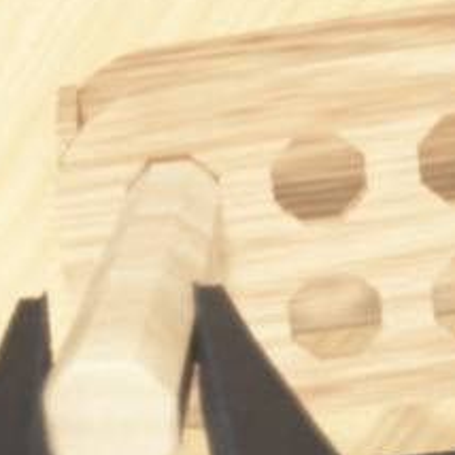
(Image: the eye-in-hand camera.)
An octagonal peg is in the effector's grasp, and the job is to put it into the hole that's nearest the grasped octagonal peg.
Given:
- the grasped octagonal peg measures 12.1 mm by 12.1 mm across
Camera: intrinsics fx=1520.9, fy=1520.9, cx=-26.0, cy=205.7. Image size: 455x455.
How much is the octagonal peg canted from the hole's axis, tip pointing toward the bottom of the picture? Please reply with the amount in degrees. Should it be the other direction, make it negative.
-1.1
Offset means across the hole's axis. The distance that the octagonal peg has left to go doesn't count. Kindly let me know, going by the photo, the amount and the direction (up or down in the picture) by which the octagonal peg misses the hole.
Up, 1.3 mm
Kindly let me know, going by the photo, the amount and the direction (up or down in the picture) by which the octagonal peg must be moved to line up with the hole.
Down, 1.3 mm
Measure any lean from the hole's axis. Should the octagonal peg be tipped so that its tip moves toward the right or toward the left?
Its tip should move toward the left.
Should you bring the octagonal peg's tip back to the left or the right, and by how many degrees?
The left, 7.9°
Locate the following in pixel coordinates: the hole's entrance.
(174, 200)
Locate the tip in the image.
(176, 206)
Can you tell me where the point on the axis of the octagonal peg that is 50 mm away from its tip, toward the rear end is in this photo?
(136, 336)
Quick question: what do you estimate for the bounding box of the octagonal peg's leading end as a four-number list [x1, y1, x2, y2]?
[135, 166, 218, 245]
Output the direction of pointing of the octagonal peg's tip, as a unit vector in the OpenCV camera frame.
[0.21, -0.27, 0.94]
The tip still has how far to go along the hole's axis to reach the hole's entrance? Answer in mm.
Hard to tell when looking along the axis: about 0 to 19 mm. A side view would help.
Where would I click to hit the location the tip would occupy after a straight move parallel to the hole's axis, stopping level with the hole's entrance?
(173, 190)
